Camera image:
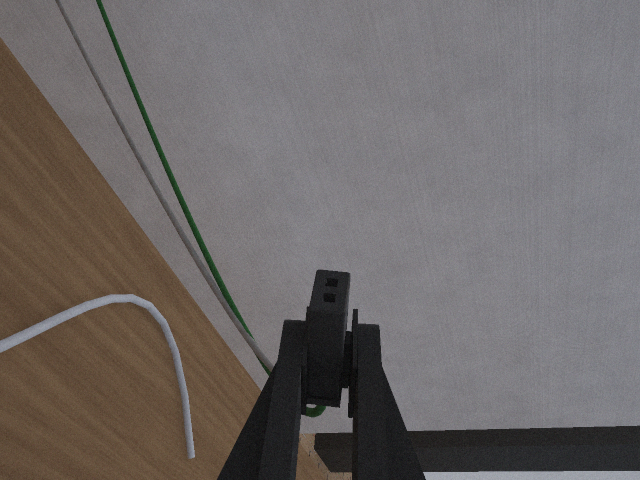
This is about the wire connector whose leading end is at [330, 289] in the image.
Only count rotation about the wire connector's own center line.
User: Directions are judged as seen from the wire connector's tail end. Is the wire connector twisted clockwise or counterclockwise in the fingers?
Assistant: Counterclockwise

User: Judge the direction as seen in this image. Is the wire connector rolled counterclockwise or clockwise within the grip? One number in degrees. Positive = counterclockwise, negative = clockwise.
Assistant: -5
